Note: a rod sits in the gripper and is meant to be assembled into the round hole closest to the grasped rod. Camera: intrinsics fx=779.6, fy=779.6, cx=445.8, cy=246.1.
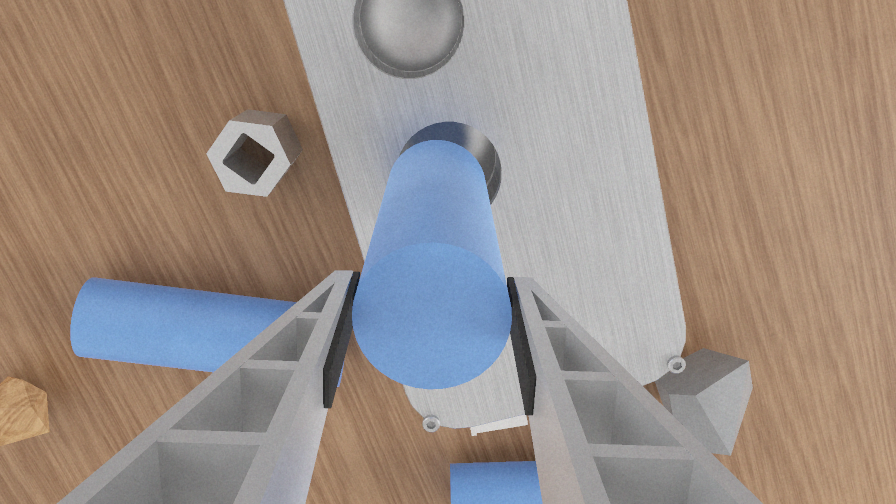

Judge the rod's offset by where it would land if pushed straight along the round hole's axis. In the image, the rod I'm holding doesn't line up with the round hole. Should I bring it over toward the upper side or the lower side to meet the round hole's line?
upper
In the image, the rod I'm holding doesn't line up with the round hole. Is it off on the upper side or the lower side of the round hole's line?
lower
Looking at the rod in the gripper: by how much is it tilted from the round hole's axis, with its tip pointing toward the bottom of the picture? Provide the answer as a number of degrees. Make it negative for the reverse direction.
-1
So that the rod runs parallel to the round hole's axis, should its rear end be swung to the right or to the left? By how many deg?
1 degree right
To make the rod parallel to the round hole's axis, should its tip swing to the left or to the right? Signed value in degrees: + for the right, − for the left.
-1
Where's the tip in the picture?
(436, 188)
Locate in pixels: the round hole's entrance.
(448, 174)
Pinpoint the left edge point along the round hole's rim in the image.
(395, 174)
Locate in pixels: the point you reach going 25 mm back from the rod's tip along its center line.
(435, 211)
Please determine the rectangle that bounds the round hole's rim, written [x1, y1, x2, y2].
[396, 122, 501, 225]
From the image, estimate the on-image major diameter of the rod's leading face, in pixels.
98
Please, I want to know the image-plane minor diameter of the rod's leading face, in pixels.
95
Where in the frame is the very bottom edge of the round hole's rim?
(448, 225)
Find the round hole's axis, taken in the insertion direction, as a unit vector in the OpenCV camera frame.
[-0.02, -0.30, 0.95]
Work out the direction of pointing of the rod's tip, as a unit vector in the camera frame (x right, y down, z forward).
[0.00, -0.32, 0.95]
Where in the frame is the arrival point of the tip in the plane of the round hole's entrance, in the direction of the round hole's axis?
(436, 188)
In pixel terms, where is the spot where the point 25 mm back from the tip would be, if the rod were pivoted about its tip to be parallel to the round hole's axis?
(437, 210)
